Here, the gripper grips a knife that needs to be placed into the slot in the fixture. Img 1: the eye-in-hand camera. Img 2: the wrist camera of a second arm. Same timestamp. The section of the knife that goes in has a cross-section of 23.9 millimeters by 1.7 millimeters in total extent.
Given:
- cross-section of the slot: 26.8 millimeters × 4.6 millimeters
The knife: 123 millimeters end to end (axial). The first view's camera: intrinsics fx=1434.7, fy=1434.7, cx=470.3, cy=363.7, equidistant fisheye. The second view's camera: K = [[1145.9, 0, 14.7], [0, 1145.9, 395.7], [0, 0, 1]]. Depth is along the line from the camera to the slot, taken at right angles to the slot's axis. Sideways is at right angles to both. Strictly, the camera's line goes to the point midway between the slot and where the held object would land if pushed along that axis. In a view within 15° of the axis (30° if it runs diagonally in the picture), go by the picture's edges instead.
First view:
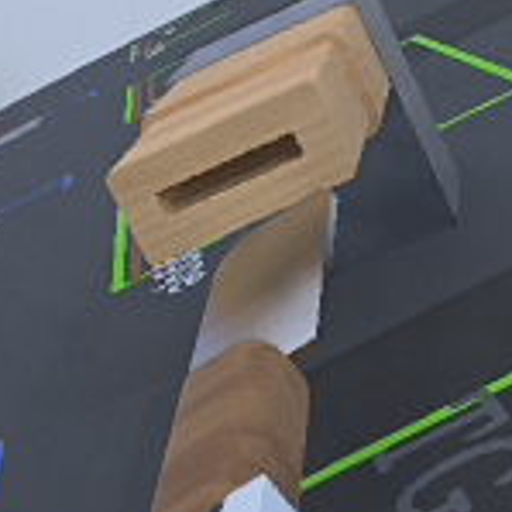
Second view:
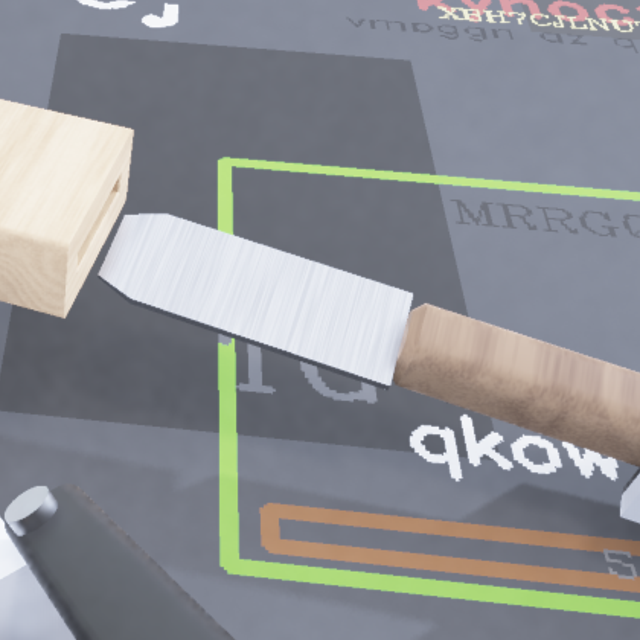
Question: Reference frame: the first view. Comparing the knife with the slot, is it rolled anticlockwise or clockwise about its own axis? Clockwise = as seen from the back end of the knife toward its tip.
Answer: Anticlockwise
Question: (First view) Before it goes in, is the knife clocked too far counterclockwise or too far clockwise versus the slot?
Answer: counterclockwise
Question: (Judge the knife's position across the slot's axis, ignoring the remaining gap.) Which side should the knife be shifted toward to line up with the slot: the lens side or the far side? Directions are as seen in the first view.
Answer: the lens side
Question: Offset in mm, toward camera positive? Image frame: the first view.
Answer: -2 mm
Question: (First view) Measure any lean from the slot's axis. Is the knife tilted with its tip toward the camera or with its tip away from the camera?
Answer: It's tilted 3° with its tip toward the camera.
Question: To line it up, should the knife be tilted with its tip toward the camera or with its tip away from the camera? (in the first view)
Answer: Tilt it 3° with its tip away from the camera.
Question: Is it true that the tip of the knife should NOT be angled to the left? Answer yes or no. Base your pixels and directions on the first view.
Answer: yes
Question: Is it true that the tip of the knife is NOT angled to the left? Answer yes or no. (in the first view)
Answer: no
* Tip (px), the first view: (279, 215)
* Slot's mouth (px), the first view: (228, 175)
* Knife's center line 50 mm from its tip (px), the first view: (253, 351)
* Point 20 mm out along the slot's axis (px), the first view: (208, 209)
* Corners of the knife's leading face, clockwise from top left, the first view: (238, 240), (319, 186), (322, 190), (241, 243)
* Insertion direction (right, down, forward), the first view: [0.00, -0.39, 0.92]
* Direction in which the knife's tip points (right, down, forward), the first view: [-0.05, -0.47, 0.88]
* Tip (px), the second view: (111, 245)
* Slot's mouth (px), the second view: (99, 221)
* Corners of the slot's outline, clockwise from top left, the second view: (121, 173), (119, 192), (77, 271), (78, 252)
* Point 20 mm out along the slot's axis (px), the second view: (198, 245)
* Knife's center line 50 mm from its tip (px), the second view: (349, 324)
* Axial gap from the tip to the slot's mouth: 2 mm
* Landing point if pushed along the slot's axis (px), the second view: (104, 243)
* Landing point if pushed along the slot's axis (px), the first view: (281, 212)
